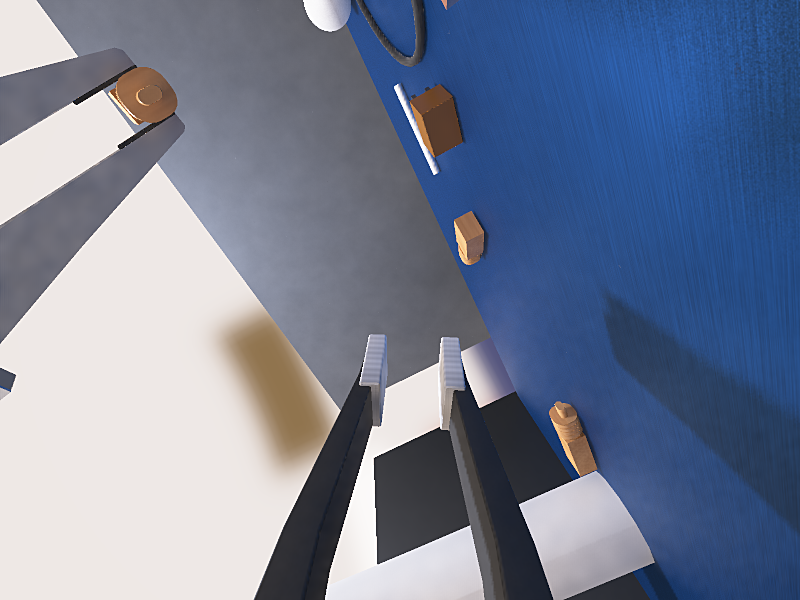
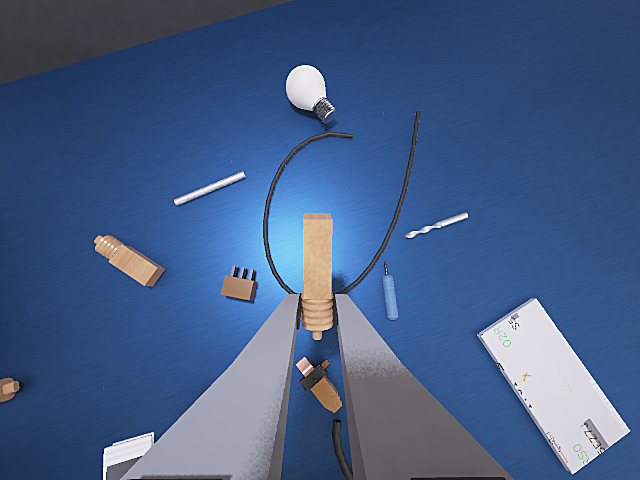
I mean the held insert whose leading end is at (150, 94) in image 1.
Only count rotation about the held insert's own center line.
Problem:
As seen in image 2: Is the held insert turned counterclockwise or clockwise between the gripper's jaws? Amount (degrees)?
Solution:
counterclockwise, 1°
